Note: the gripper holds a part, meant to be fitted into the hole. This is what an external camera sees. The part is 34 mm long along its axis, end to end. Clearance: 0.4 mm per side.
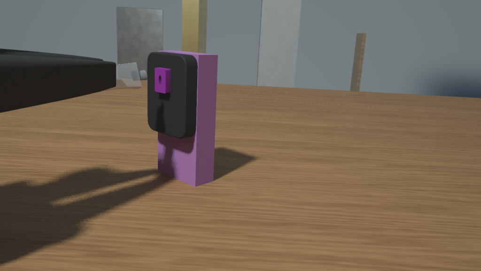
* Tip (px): (146, 75)
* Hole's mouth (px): (160, 80)
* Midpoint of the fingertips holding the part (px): (108, 72)
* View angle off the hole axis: 54 deg
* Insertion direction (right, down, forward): [0.67, -0.15, 0.73]
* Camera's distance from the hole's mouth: 26.3 cm
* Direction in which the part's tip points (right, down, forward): [0.65, -0.16, 0.74]
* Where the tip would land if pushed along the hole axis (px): (161, 74)
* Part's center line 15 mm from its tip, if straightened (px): (124, 76)

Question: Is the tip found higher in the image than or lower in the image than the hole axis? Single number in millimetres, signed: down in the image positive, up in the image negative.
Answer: -4

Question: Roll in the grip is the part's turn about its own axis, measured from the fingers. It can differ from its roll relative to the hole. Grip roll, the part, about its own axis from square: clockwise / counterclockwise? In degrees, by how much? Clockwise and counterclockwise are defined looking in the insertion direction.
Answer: Unclear from this view: somewhere between 5 deg counterclockwise and 46 deg counterclockwise. A closer look or another angle would help.

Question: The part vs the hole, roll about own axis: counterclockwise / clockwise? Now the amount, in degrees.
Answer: Hard to tell from this view: probably between 3 deg clockwise and 39 deg counterclockwise. I'd look again from closer, or from another side.
